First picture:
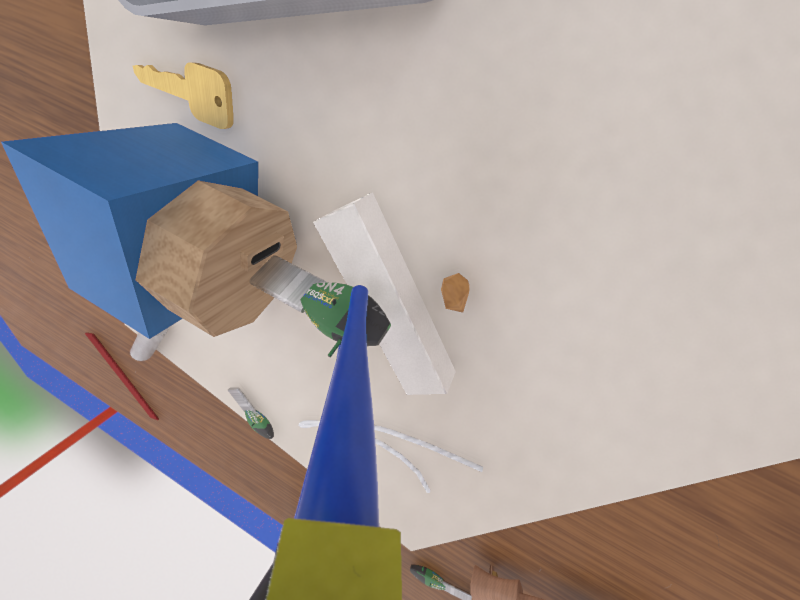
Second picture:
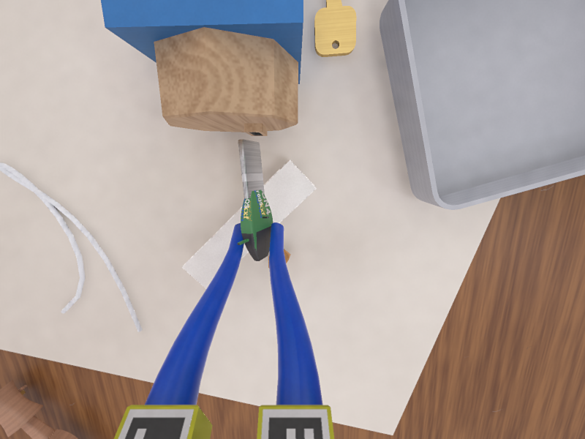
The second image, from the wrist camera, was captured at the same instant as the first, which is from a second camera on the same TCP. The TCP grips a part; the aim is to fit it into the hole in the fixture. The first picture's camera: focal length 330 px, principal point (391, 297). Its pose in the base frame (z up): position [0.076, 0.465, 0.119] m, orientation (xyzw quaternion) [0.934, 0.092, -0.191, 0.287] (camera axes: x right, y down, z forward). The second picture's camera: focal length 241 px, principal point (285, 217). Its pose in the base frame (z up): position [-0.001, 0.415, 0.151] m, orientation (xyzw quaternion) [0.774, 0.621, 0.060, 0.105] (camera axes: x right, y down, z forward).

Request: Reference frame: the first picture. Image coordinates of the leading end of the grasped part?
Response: (262, 269)
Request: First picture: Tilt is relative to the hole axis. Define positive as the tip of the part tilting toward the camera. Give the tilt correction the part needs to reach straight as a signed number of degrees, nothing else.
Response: 7
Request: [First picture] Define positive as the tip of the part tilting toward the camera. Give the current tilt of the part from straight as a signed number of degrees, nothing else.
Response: -7
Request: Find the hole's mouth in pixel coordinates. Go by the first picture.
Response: (266, 253)
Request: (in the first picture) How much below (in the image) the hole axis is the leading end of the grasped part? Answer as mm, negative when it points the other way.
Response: 6.4
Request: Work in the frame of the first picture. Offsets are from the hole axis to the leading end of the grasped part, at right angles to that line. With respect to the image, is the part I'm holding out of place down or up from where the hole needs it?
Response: down
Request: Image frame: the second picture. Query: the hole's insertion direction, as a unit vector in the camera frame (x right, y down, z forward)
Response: [0.00, -0.97, -0.24]
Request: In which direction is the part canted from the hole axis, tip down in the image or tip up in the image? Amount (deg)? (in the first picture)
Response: 0°
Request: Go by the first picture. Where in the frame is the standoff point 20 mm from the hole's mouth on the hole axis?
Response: (307, 274)
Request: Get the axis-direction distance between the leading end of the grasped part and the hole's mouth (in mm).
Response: 3.7
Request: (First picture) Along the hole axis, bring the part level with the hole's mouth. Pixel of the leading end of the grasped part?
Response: (255, 265)
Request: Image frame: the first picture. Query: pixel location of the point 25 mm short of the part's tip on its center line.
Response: (312, 295)
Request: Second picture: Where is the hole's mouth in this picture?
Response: (256, 134)
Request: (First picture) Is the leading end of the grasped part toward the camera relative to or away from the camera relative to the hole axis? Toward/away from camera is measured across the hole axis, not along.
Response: Toward
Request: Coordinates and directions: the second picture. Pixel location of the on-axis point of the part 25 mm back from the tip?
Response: (254, 195)
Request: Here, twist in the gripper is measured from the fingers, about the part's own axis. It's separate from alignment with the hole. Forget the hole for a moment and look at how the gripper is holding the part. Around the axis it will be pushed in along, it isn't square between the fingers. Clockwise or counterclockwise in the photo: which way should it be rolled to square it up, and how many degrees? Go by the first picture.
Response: clockwise, 26 degrees
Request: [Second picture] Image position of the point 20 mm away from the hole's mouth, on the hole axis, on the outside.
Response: (257, 175)
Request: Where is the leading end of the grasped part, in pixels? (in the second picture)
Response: (249, 141)
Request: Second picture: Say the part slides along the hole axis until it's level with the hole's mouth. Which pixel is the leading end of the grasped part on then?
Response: (248, 132)
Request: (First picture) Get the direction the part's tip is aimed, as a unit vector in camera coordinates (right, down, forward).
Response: [-0.86, -0.43, 0.28]
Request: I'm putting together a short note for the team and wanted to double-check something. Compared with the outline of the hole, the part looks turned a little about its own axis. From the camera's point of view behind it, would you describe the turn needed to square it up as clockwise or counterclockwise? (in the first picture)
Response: Clockwise
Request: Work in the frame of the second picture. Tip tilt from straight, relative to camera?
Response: 5° away from the camera.
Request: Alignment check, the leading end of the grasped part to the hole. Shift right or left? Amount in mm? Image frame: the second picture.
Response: 3.7 mm right
